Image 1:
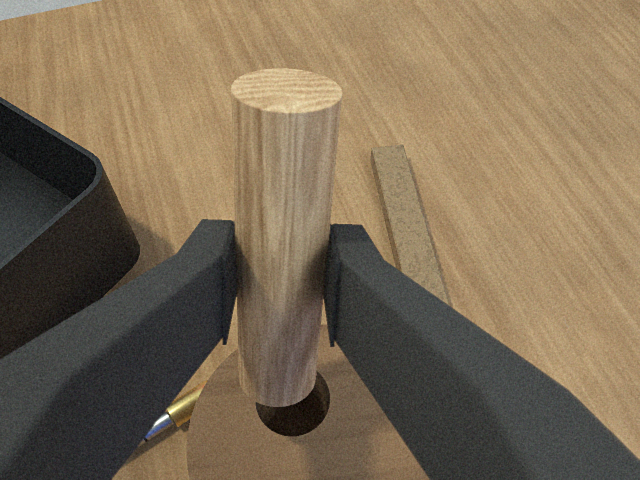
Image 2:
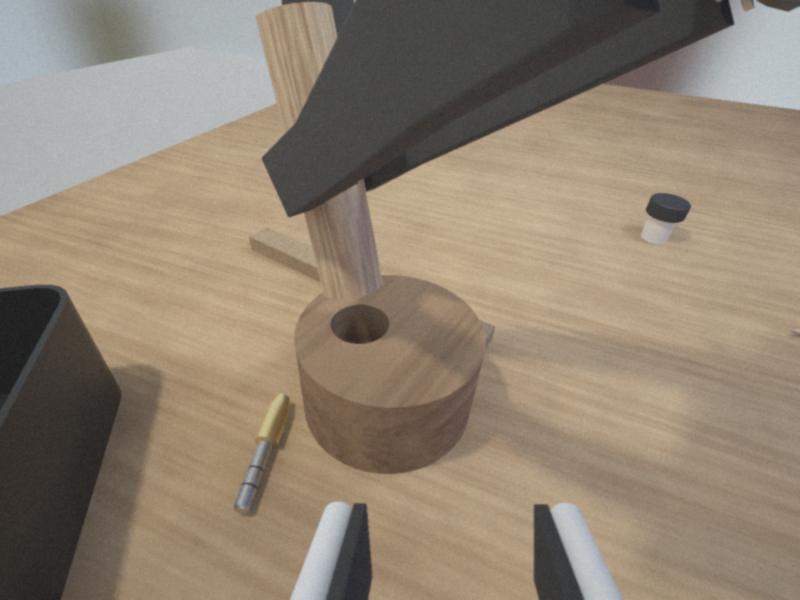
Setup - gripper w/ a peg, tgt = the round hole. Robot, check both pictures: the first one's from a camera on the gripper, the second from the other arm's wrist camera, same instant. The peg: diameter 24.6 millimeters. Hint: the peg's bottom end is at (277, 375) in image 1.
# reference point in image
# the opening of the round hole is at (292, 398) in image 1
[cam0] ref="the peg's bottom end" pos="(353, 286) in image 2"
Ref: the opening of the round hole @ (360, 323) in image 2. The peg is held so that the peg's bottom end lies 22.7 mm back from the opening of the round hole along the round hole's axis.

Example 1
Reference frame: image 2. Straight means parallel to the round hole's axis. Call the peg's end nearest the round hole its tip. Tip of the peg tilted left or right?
Right
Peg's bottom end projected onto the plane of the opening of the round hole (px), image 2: (354, 327)
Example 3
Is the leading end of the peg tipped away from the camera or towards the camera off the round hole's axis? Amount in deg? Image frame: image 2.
Towards, 16.7°
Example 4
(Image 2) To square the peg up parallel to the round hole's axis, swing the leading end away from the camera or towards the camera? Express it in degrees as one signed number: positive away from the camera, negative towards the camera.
+16.7
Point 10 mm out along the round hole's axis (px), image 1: (291, 388)
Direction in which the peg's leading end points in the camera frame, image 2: [0.16, 0.91, 0.39]
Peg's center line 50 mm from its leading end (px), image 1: (281, 252)
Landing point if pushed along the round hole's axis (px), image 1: (281, 398)
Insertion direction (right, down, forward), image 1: [0.00, 0.56, 0.83]
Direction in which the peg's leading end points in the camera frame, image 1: [-0.06, 0.80, 0.60]
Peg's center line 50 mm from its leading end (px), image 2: (325, 160)
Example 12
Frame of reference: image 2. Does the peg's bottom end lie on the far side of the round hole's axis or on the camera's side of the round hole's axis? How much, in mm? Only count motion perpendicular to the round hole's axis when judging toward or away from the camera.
Camera's side, 3 mm
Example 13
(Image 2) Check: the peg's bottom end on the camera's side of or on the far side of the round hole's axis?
Camera's side
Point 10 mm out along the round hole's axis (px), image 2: (359, 306)
